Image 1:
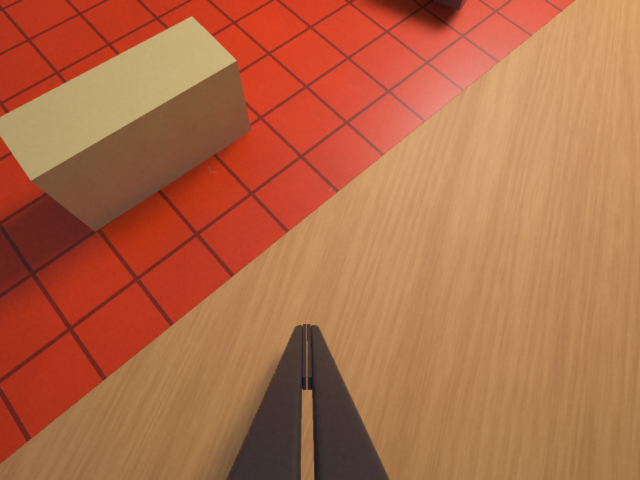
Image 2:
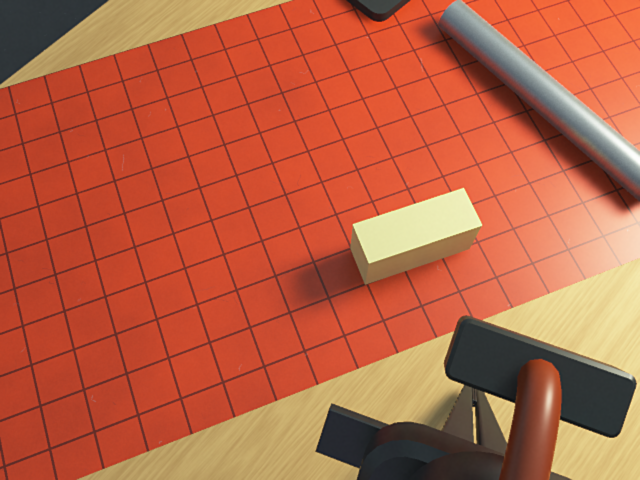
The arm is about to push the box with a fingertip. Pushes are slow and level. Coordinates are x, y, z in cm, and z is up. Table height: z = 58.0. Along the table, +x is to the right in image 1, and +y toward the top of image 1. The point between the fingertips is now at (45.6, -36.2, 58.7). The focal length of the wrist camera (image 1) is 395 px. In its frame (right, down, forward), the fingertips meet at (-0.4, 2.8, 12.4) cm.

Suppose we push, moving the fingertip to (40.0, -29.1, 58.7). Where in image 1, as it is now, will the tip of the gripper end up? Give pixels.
(161, 139)

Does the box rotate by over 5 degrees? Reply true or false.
true

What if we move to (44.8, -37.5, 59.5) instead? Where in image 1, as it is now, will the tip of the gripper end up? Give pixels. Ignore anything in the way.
(278, 372)
